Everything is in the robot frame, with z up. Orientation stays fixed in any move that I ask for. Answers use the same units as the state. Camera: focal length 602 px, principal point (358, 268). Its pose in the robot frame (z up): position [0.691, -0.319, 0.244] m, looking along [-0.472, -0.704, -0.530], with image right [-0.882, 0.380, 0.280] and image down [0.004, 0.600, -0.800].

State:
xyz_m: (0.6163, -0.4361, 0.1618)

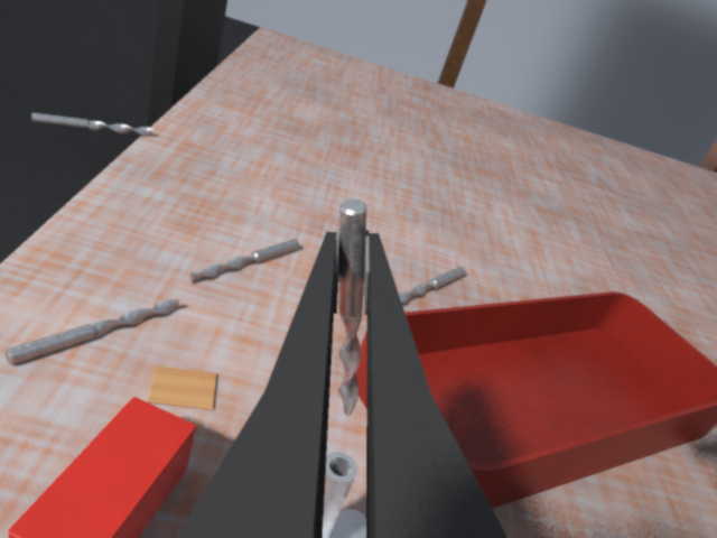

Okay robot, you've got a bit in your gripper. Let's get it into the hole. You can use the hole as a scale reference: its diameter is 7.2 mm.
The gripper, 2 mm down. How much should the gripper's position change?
(0.0000, 0.0000, -0.0020)

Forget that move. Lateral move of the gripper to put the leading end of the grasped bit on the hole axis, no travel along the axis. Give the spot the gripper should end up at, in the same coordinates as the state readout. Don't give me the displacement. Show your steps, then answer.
Now at (0.6163, -0.4361, 0.1618)
Move by (0.0052, 0.0142, 0.0000)
x: 0.6163 + 0.0052 = 0.6215
y: -0.4361 + 0.0142 = -0.4219
z: 0.1618 + 0.0000 = 0.1618
=> (0.6215, -0.4219, 0.1618)
